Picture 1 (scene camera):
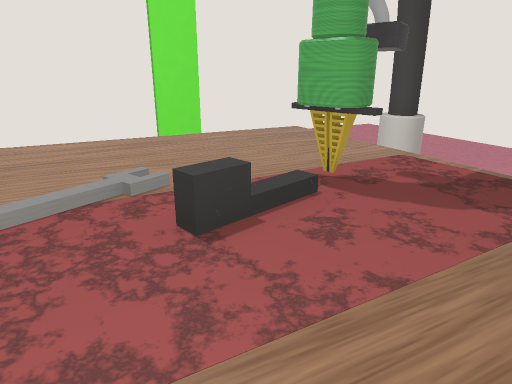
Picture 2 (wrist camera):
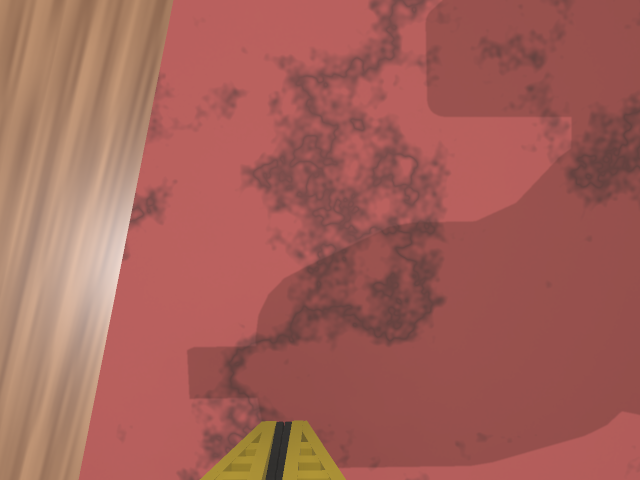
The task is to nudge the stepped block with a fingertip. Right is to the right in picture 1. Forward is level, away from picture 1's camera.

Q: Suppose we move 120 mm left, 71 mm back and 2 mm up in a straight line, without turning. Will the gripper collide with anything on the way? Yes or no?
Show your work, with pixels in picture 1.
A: Path of the gripper's tip: (329, 171) to (199, 191)
Height above the table: 10 mm to 13 mm
After 34 mm, a finger hits the stepped block at (304, 171).
Answer: Yes
